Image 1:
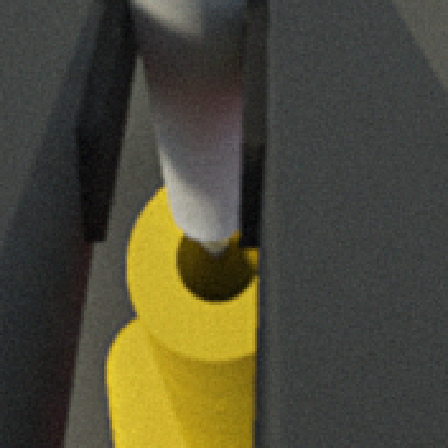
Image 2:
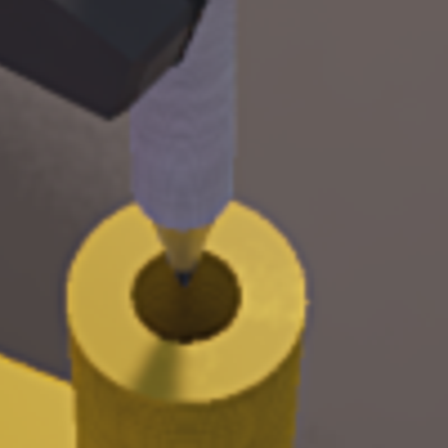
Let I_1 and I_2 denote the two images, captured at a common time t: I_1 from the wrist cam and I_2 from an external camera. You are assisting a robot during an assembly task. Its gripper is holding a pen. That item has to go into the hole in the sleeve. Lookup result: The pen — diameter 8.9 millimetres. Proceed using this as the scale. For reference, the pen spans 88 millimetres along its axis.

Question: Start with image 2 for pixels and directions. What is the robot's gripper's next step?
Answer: It's lined up and straight, so slide it straight in.
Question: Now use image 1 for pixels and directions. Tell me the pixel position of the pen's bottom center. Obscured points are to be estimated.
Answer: (217, 253)
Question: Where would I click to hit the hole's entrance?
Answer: (218, 256)
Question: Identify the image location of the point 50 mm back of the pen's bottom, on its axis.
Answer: (193, 42)
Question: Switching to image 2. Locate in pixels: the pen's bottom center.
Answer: (183, 282)
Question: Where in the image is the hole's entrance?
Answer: (186, 295)
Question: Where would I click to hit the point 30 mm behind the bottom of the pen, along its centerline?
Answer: (182, 106)
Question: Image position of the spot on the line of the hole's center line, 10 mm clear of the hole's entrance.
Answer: (186, 240)
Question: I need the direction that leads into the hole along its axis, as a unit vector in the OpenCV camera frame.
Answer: [0.00, 0.56, 0.83]
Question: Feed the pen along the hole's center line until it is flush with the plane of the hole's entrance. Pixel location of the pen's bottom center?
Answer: (183, 293)
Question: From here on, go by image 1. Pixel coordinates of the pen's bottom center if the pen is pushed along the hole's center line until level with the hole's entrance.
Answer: (217, 259)
